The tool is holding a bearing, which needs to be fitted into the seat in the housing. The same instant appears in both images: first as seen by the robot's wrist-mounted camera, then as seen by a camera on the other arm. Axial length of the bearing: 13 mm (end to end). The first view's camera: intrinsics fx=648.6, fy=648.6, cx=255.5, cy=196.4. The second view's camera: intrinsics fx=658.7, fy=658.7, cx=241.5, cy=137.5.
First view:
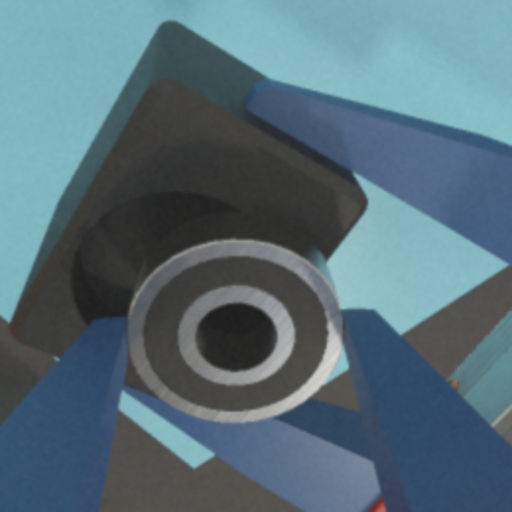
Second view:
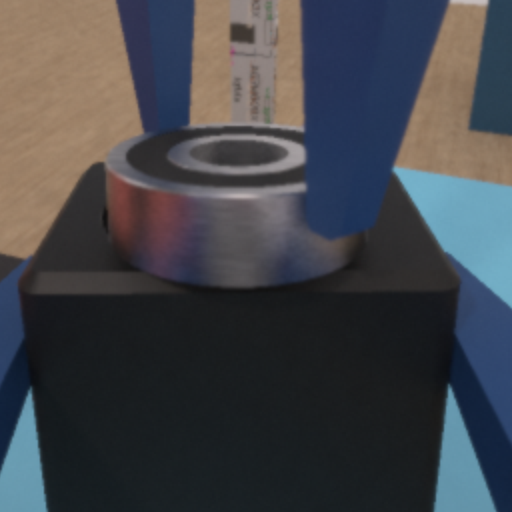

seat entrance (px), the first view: [176, 285]
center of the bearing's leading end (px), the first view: [235, 302]
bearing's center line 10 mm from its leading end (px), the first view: [236, 329]
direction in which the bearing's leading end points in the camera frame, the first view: [-0.05, -0.39, 0.92]
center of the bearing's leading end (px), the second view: [238, 227]
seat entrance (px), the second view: [220, 205]
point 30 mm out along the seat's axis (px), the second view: [217, 40]
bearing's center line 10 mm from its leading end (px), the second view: [238, 168]
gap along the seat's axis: 1.6 mm
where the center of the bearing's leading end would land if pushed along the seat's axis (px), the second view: [238, 236]
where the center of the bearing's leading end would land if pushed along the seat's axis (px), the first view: [234, 297]
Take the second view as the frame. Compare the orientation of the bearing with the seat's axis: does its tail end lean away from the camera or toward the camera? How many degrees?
away, 4°
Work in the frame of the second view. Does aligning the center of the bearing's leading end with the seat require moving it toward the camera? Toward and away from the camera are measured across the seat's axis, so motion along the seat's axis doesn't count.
no
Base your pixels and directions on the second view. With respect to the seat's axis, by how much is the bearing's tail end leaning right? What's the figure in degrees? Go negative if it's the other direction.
1
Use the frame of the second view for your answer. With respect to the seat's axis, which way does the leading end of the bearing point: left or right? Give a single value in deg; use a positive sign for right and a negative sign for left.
-1
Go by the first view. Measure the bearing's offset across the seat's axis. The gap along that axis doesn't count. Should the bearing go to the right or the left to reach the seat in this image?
The left
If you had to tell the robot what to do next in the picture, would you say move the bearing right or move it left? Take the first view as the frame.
I'd say move it left.
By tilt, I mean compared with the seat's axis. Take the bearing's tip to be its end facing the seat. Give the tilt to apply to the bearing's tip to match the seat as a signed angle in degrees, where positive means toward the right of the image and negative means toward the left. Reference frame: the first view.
-3°
